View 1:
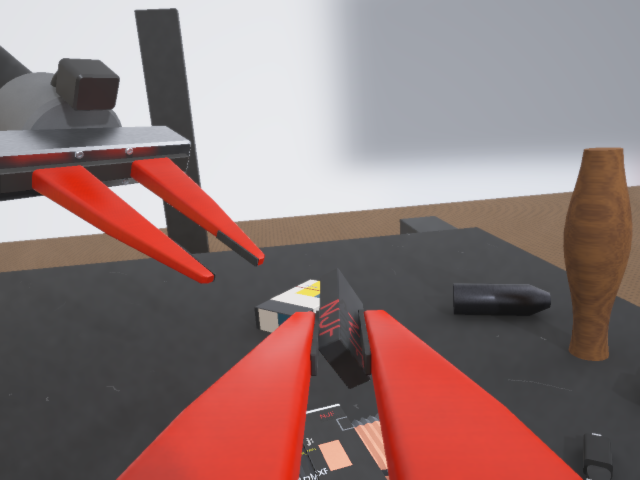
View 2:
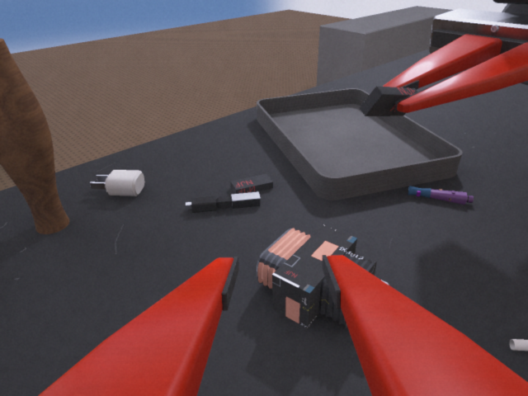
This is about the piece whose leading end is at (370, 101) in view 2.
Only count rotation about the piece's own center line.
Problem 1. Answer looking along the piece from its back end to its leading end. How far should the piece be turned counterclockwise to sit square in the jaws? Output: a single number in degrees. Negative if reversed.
-29
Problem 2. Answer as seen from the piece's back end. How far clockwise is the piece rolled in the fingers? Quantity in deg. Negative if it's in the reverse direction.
-29
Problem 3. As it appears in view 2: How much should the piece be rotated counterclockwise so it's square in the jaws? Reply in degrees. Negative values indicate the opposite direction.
+29
